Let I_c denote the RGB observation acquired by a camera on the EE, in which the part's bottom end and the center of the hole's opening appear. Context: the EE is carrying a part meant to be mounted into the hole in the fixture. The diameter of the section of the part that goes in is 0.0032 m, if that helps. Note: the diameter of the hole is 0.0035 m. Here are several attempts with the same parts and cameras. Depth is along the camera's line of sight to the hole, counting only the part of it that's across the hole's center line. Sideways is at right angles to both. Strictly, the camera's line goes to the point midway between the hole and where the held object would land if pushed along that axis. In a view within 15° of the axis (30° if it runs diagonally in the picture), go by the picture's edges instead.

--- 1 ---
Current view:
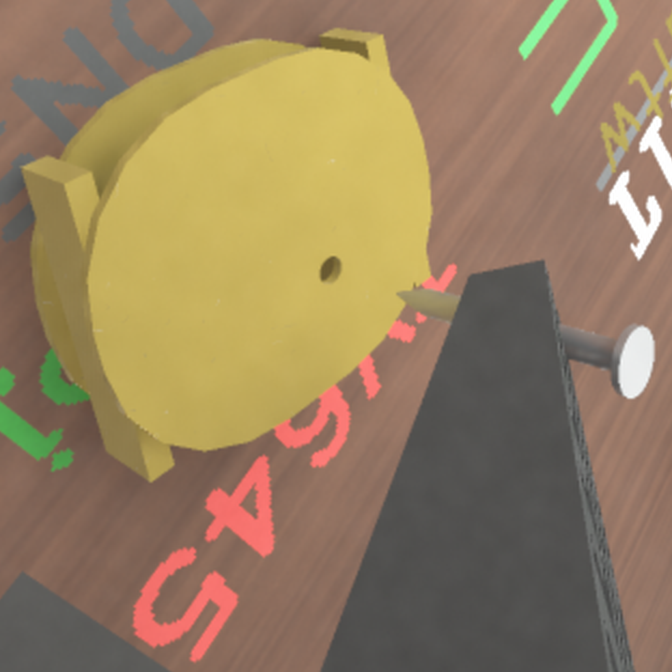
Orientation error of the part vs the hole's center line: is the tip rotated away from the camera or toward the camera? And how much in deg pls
Toward, 3°

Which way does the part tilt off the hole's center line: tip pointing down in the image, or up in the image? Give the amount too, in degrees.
Down, 3°

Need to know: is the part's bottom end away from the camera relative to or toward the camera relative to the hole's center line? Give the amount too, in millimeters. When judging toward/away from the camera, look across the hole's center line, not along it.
Away, 1.4 mm
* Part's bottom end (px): (397, 293)
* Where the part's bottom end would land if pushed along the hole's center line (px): (338, 272)

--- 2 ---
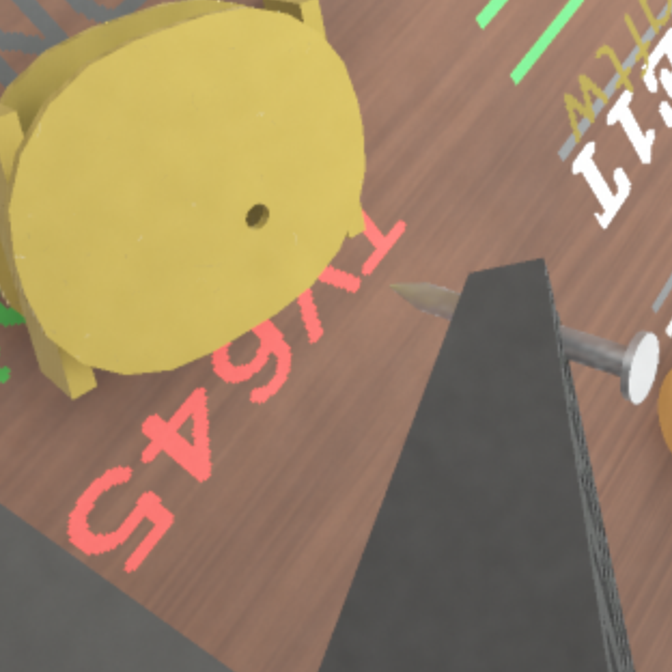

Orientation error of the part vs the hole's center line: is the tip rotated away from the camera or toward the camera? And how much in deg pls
Toward, 11°

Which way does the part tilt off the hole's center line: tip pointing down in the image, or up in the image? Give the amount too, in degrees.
Down, 6°

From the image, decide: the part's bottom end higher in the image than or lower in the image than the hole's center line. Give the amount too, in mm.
Lower, 0.7 mm

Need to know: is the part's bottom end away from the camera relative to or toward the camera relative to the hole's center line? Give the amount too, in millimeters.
Away, 3.4 mm
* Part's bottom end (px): (391, 285)
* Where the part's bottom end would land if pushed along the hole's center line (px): (273, 230)

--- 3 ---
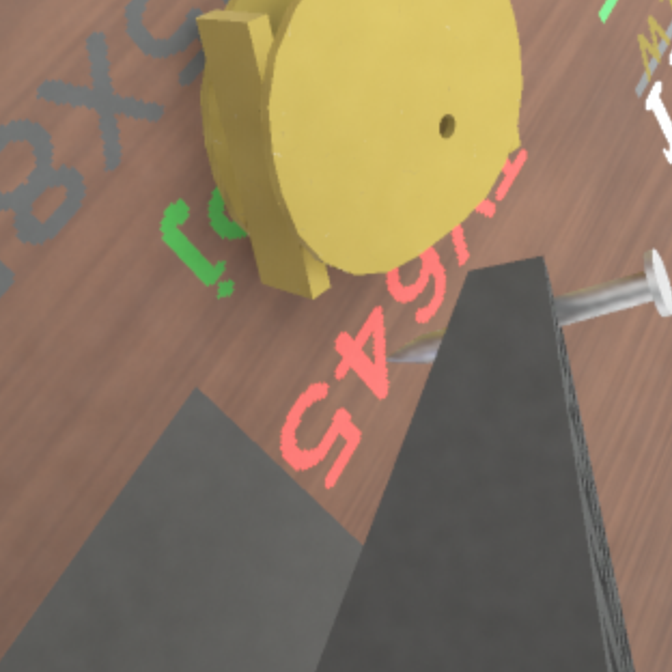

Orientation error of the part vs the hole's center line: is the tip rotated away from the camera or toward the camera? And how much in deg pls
Toward, 16°

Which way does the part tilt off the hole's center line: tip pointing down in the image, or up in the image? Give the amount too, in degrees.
Down, 27°

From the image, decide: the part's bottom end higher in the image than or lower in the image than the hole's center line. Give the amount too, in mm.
Lower, 29.3 mm

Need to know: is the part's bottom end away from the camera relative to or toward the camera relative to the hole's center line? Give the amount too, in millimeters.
Toward, 16.5 mm
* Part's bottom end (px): (386, 359)
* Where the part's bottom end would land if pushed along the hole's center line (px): (306, 332)

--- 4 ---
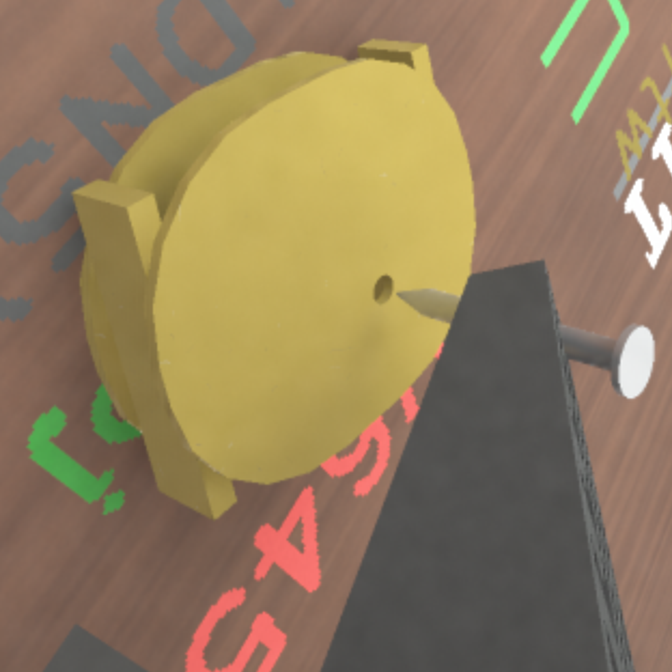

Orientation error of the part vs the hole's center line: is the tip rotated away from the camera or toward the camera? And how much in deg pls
0°

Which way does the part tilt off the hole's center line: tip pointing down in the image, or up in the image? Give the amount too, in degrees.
0°

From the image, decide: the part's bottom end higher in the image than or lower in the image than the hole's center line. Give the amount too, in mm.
0.0 mm

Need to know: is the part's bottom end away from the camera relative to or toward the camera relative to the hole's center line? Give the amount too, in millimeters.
0.0 mm
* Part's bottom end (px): (397, 293)
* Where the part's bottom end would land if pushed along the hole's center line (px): (383, 289)
